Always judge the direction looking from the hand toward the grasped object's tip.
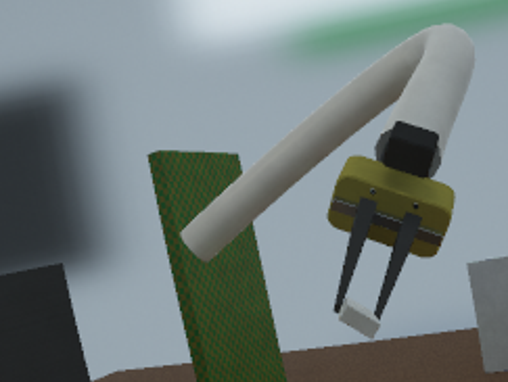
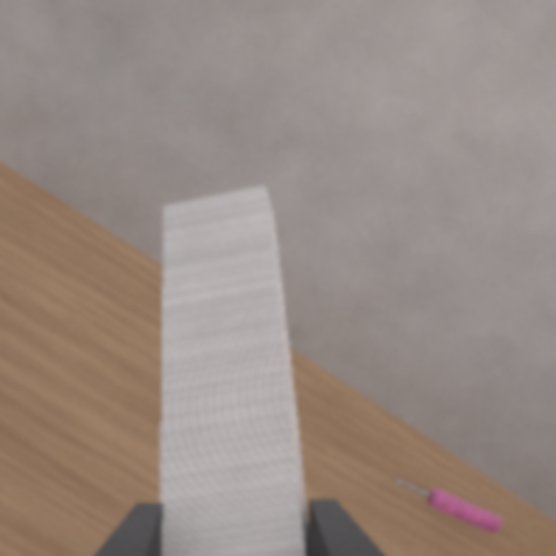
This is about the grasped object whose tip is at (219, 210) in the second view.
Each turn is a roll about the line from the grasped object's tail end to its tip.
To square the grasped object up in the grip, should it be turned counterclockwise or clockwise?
Clockwise

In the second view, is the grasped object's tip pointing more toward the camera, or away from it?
Away
